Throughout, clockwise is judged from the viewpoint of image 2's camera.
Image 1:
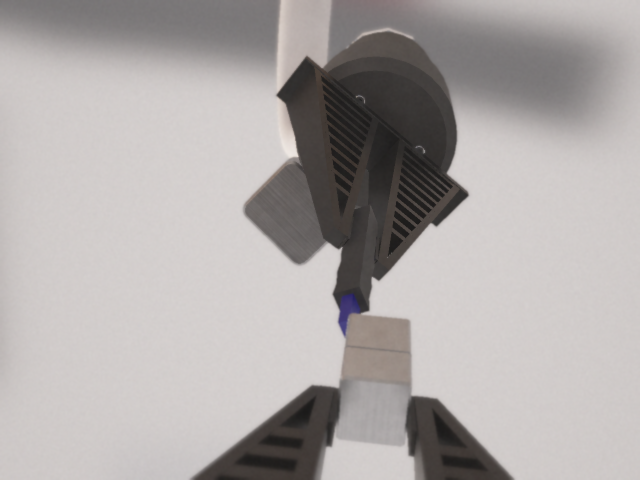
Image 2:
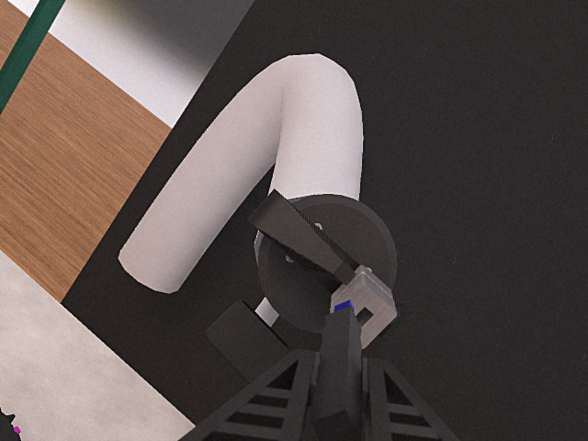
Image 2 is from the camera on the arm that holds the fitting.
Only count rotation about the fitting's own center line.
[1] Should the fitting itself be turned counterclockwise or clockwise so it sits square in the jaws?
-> clockwise

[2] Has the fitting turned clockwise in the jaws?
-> no

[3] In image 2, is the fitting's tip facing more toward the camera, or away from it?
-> away
